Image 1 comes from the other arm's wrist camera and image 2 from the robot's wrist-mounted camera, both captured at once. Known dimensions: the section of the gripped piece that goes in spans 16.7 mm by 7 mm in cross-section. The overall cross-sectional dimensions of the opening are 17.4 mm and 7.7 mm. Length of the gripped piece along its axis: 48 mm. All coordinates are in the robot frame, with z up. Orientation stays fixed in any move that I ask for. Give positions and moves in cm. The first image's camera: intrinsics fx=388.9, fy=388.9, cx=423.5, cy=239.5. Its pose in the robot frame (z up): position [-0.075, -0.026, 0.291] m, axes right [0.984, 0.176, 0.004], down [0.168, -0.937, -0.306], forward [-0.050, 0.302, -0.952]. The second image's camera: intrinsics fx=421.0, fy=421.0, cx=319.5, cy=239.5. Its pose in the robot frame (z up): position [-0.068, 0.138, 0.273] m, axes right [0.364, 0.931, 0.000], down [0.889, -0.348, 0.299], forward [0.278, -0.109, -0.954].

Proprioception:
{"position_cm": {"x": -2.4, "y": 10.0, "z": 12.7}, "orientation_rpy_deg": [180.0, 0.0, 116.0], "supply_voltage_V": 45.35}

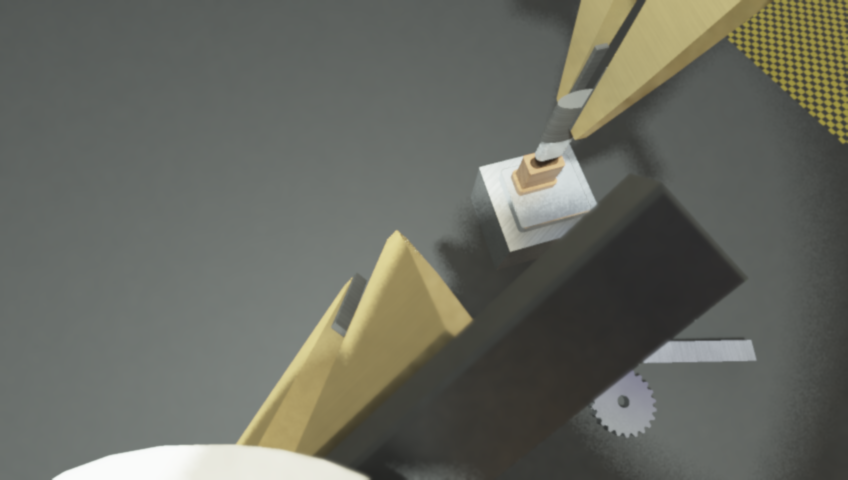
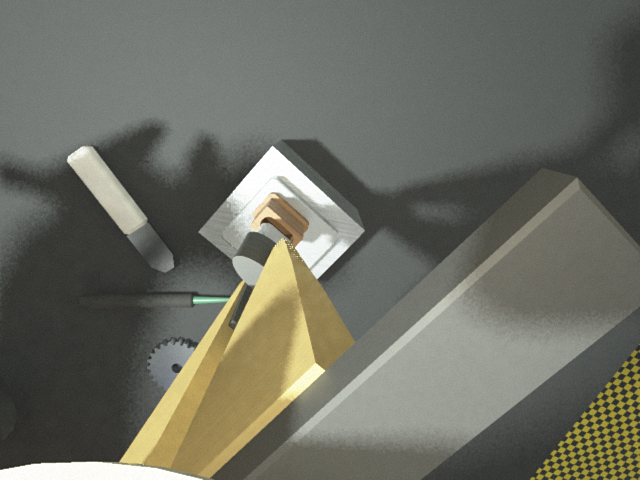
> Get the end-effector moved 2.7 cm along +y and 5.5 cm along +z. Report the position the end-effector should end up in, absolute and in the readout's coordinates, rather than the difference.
{"x": -2.4, "y": 12.7, "z": 18.2}

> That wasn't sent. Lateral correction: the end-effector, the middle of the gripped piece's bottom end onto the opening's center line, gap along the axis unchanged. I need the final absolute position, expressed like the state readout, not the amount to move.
{"x": -2.4, "y": 10.0, "z": 12.7}
